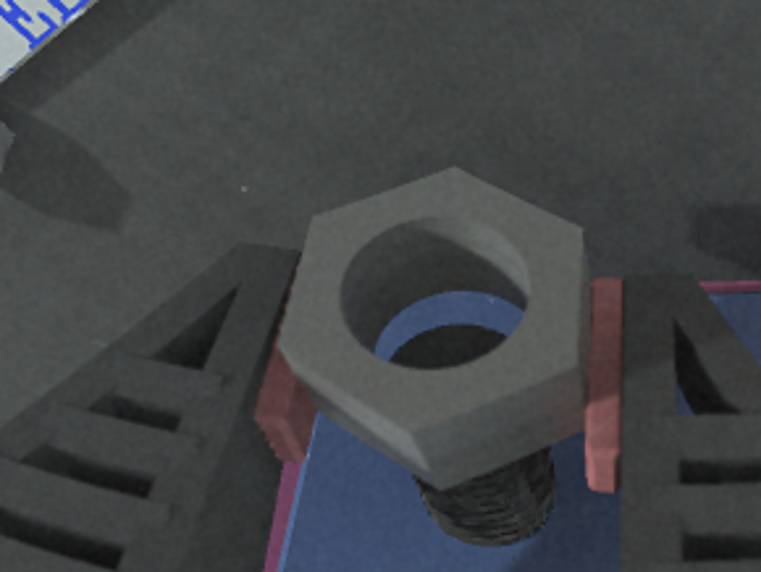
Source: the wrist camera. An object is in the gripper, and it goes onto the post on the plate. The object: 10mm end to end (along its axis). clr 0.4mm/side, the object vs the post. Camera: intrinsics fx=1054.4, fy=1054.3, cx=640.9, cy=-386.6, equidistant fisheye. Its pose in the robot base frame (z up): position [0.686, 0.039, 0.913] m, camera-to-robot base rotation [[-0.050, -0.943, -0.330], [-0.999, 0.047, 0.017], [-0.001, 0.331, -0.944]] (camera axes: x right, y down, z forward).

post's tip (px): x=458, y=382
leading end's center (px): x=458, y=360
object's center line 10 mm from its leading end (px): x=434, y=291
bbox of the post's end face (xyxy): [381, 321, 537, 448]
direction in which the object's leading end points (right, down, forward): [0.04, 0.93, 0.36]
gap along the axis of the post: 2.1 mm
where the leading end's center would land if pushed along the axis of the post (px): x=462, y=373
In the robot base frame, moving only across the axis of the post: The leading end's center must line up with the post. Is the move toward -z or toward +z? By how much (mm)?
+z, 0.9 mm
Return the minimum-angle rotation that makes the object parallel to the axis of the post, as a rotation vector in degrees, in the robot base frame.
[0, 2, -2]
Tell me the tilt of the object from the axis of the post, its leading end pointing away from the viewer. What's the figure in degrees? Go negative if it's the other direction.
+1.1
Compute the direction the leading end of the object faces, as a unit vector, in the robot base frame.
[-1.00, 0.01, -0.03]
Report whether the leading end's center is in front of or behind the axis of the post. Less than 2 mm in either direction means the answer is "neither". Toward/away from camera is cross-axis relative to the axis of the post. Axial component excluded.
neither
